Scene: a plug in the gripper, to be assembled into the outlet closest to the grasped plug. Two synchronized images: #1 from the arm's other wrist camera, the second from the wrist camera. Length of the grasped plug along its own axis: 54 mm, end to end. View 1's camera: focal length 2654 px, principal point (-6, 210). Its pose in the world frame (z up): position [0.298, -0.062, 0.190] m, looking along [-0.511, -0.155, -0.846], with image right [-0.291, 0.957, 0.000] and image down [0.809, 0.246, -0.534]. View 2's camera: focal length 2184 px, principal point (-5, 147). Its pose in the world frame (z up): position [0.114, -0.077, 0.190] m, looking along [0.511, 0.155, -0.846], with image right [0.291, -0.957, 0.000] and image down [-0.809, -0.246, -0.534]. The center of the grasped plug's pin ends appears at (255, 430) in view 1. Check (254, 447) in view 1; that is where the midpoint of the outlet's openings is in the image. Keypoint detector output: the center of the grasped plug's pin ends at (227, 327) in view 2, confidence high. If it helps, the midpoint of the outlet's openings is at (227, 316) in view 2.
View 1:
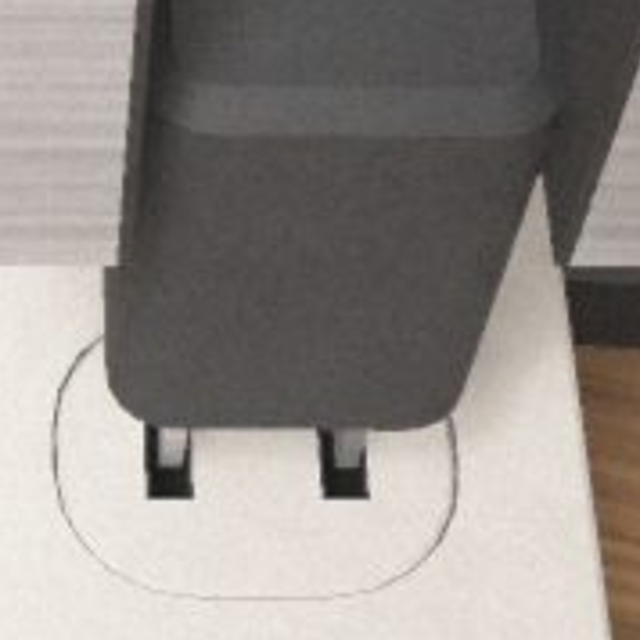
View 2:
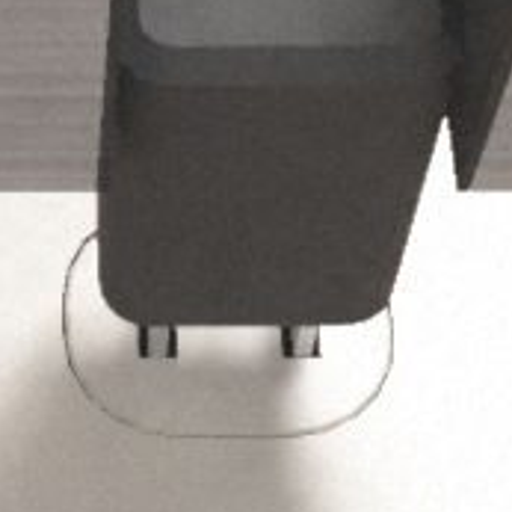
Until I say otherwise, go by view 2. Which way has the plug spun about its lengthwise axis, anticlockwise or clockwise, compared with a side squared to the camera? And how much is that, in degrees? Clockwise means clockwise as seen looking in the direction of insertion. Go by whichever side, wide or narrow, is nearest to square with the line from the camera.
11.2° anticlockwise
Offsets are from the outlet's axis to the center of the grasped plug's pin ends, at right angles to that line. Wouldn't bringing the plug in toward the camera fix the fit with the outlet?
No
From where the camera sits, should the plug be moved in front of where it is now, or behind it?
behind
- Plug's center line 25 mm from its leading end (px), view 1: (294, 252)
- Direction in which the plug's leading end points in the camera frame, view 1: [-0.02, 0.53, 0.85]
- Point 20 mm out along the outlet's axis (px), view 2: (249, 201)
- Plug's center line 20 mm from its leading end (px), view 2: (245, 213)
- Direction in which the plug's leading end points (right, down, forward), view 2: [0.02, 0.53, 0.85]
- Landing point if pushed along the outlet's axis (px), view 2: (227, 328)
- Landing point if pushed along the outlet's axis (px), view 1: (255, 432)
